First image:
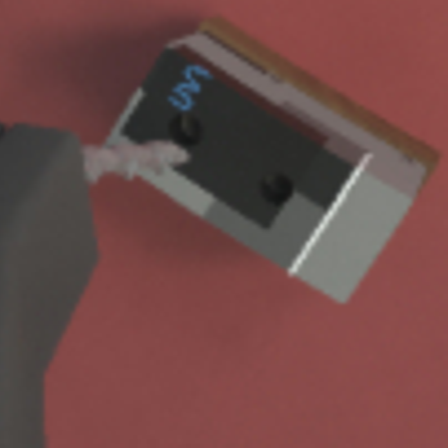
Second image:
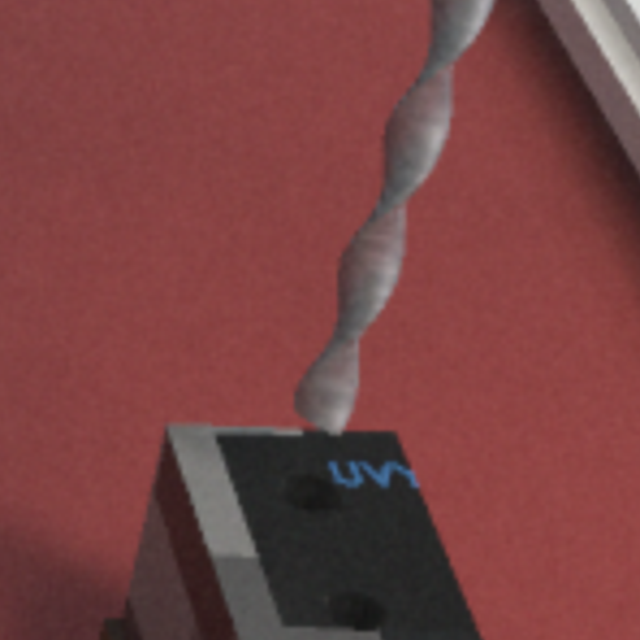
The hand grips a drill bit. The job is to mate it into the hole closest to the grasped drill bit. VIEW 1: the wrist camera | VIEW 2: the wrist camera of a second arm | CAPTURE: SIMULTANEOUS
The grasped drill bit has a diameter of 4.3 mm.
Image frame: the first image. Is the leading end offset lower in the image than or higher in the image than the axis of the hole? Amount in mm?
lower, 2 mm
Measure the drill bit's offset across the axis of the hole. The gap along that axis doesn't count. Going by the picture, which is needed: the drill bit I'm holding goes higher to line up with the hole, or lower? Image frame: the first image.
higher
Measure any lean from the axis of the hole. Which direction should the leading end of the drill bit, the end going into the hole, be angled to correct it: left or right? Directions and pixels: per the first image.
left
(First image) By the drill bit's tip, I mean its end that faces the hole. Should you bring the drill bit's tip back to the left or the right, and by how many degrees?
The left, 2°
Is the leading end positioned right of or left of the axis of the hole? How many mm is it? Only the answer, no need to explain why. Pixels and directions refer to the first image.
right, 1 mm
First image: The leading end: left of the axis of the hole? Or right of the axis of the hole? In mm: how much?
right, 1 mm
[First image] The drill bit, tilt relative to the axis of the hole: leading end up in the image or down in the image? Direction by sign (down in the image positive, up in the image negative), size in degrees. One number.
+9
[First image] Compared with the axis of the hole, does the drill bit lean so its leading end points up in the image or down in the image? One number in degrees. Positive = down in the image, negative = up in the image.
+9
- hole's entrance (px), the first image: [185, 130]
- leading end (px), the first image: [172, 156]
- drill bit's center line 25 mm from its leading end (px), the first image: [95, 165]
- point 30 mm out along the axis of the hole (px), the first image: [105, 179]
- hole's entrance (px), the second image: [310, 493]
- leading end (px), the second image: [317, 419]
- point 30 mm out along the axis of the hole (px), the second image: [398, 143]
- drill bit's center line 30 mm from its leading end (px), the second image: [446, 41]
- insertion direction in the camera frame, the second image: [-0.09, 0.82, 0.56]
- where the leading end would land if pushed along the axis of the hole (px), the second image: [296, 504]
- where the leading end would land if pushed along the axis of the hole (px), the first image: [189, 145]
